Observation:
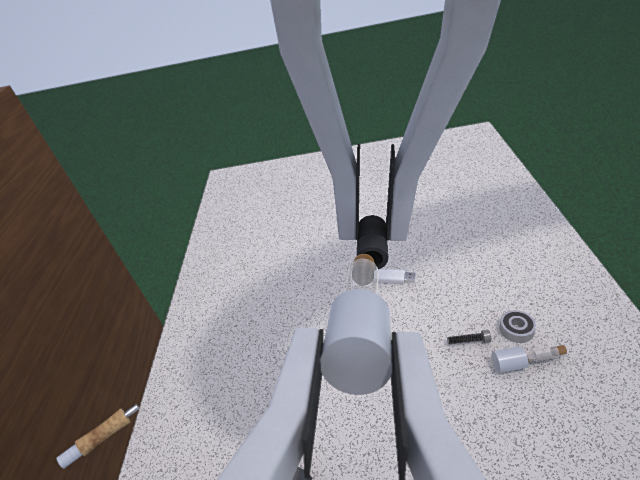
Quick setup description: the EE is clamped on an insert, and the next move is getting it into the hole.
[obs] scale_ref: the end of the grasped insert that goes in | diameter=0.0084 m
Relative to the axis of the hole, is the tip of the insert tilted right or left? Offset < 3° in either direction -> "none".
none

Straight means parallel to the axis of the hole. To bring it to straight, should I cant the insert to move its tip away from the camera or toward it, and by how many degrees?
Tip toward the camera, 14°

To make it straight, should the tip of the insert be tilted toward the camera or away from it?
The tip should be tilted 14° toward the camera.

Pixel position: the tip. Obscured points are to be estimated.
(363, 262)

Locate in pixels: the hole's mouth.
(372, 259)

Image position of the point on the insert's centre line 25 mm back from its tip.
(361, 294)

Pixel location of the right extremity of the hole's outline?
(383, 259)

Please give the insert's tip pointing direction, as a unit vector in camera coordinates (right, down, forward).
[0.13, -0.40, 0.91]

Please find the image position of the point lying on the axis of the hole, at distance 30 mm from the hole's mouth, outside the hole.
(372, 313)

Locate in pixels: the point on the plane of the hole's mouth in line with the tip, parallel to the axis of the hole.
(363, 258)

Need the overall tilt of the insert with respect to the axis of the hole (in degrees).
14°
